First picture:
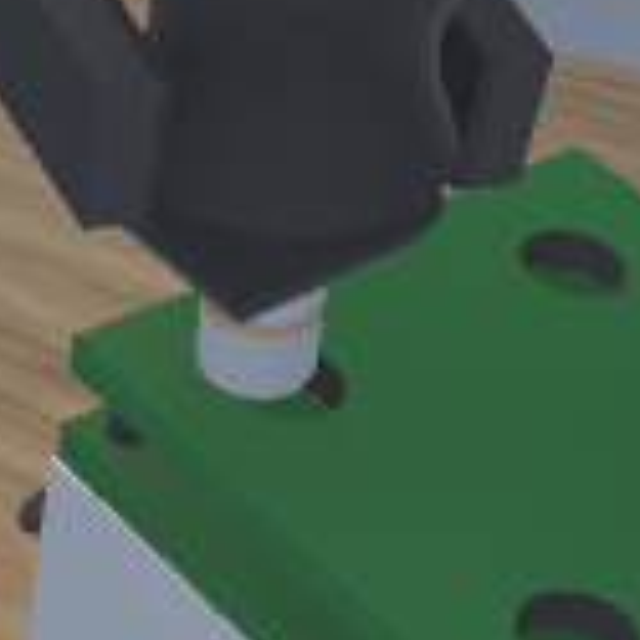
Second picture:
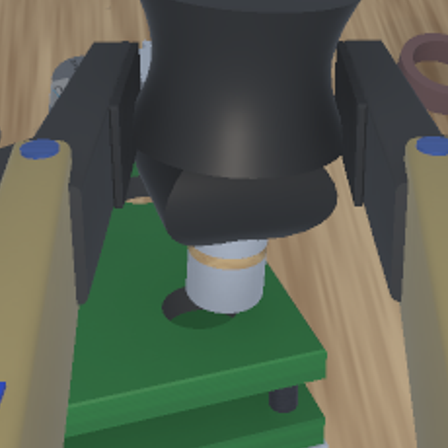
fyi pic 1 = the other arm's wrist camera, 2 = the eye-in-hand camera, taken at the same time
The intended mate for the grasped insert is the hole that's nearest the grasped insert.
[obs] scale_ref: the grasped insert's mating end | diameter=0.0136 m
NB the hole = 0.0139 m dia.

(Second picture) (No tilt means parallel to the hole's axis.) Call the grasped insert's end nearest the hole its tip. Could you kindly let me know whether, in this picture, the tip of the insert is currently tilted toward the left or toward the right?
The tip is tilted toward the left.
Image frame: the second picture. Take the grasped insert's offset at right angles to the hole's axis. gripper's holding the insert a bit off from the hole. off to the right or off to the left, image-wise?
to the right
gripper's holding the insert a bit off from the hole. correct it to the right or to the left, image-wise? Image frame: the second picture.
to the left
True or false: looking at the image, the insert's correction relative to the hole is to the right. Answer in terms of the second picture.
False
